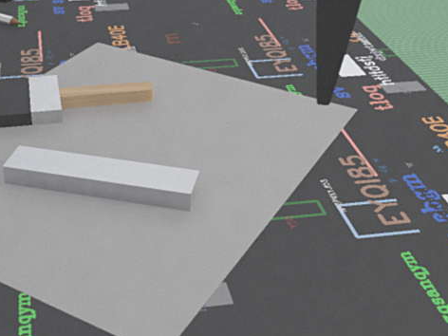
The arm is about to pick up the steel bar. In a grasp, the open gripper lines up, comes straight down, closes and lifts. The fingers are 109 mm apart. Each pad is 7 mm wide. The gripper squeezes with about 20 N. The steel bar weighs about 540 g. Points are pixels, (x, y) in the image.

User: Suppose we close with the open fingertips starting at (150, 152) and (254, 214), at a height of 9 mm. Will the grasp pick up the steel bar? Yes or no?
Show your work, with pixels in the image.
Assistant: Way in: clear.
The fingers overlap it by 7 mm from their tips.
They meet a corner or a slope.
That's too steep for friction to hold.
Answer: No
